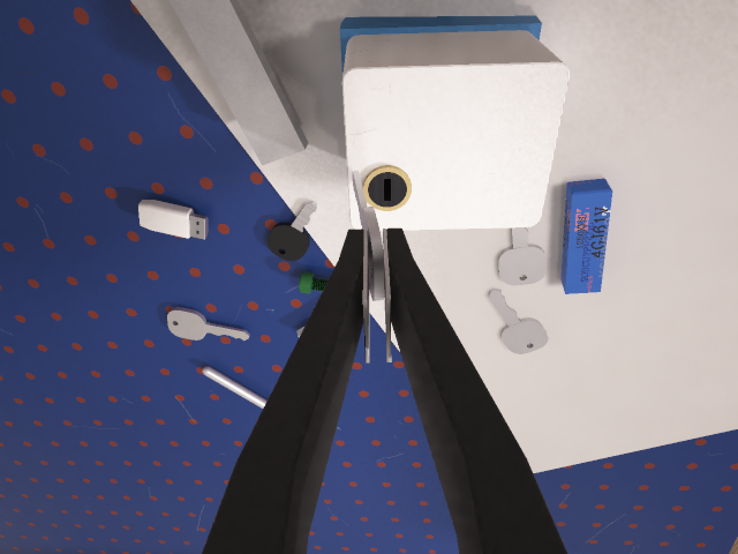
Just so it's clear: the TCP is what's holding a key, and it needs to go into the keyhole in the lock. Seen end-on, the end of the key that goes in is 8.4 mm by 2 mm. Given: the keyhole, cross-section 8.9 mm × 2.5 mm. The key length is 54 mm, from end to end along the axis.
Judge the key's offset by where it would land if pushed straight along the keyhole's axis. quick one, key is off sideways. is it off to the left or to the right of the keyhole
to the left
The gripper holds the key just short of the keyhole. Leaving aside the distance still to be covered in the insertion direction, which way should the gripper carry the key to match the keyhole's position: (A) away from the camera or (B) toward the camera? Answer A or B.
A
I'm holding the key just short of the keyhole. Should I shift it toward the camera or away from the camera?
I should shift it away from the camera.
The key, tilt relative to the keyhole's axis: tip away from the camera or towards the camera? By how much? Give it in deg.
towards, 8°
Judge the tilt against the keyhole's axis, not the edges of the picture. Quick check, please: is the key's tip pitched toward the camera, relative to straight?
Yes
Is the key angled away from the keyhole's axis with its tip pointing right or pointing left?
left
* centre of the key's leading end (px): [354, 175]
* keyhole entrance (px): [387, 190]
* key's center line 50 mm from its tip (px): [377, 272]
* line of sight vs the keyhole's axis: 28°
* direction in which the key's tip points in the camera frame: [-0.15, -0.70, 0.70]
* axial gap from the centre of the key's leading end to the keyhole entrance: 2 mm
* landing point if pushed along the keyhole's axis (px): [355, 173]
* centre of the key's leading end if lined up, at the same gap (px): [387, 192]
